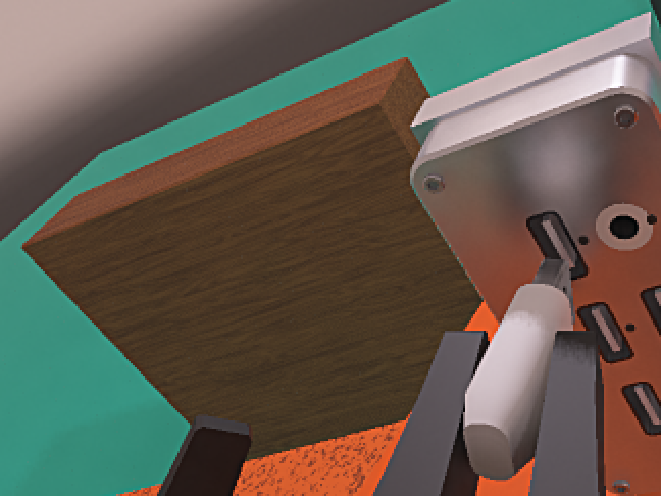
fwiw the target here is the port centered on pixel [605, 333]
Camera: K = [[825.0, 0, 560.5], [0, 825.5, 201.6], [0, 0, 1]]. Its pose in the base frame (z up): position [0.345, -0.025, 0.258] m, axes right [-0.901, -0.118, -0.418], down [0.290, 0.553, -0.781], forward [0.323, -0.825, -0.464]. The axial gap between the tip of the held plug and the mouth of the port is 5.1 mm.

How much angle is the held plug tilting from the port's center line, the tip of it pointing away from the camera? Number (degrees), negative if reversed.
+1
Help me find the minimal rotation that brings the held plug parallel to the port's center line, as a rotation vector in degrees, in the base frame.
[-5, 0, 7]
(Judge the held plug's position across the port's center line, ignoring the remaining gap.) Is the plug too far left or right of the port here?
left
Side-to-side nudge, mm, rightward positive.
10.6 mm
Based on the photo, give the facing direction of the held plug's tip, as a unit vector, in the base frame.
[-0.12, -0.99, -0.09]
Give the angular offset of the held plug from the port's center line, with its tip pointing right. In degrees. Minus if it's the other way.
+8
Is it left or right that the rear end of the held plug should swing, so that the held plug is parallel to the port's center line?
right
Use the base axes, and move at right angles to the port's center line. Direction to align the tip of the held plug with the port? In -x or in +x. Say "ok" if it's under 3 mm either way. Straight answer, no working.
ok
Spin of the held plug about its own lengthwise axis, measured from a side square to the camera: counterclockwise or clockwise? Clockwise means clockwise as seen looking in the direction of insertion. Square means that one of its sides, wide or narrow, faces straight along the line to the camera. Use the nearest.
counterclockwise
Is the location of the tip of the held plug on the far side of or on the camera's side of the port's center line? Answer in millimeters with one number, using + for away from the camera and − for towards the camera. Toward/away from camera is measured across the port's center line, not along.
-14.2
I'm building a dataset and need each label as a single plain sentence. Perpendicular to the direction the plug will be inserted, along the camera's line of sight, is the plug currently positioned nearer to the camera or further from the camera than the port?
It is positioned nearer to the camera.
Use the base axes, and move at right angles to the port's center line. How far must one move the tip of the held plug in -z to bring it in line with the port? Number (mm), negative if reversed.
+17.6
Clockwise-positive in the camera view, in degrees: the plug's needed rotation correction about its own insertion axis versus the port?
-18°
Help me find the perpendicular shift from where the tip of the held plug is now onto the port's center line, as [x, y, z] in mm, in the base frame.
[-2.0, 0.0, -17.6]
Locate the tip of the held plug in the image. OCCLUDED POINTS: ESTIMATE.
(559, 290)
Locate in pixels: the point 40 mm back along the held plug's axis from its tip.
(493, 442)
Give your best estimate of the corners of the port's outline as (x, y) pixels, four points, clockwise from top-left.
(578, 310), (603, 303), (632, 356), (607, 362)
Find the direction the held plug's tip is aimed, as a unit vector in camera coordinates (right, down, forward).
[0.26, -0.51, 0.82]
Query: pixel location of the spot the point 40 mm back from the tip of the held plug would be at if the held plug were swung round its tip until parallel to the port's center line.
(529, 453)
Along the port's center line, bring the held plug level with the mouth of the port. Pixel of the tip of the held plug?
(562, 274)
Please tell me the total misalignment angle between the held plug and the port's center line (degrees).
8 deg
